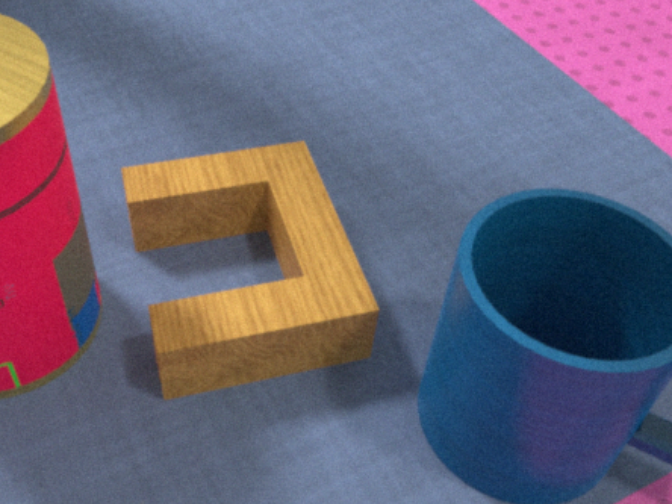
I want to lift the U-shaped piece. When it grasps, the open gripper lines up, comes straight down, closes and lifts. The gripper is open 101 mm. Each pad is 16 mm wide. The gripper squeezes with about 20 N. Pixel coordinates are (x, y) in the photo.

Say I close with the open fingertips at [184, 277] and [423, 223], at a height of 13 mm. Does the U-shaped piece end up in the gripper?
Yes.
